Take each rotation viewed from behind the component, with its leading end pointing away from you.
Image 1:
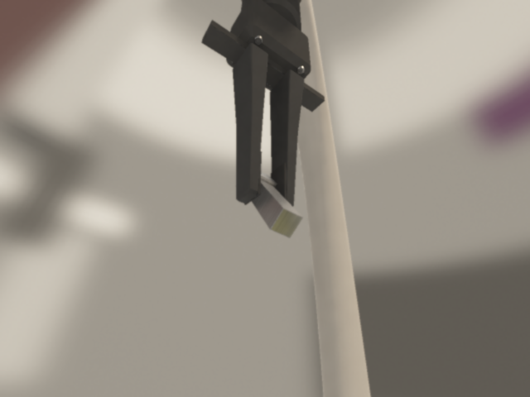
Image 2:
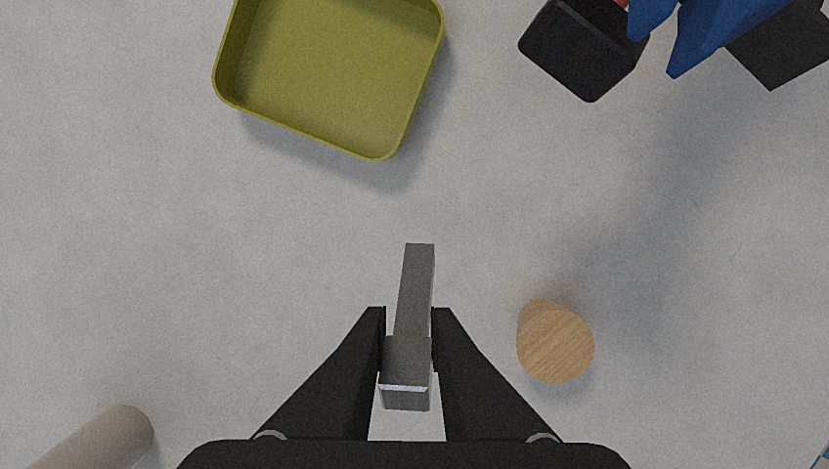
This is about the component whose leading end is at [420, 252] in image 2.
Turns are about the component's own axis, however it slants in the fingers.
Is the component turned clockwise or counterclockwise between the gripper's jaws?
Counterclockwise
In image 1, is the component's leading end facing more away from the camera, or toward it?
Toward
